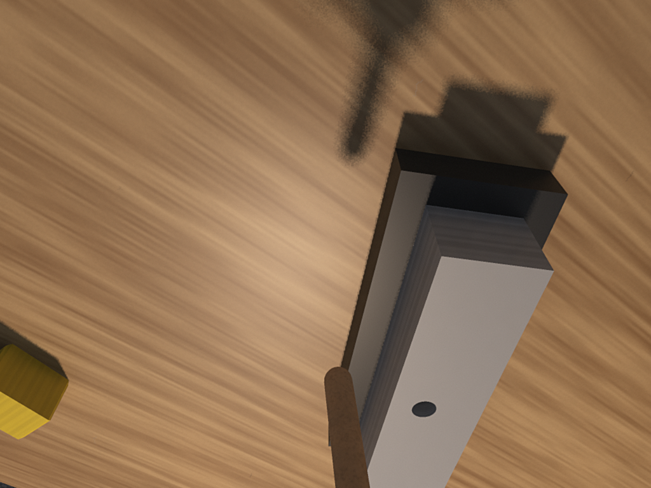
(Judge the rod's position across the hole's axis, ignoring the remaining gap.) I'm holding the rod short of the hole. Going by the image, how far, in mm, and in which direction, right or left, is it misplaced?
18.4 mm, left
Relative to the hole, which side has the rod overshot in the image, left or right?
Left
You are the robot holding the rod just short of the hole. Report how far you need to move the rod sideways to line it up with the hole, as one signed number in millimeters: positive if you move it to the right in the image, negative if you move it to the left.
+18.4 mm
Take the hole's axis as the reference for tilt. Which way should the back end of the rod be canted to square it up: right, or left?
It should be canted left.
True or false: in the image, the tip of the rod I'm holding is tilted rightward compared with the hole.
False
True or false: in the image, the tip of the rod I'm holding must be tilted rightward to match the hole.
True
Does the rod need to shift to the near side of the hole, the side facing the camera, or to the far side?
far
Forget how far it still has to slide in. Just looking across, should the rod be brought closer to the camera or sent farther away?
farther away
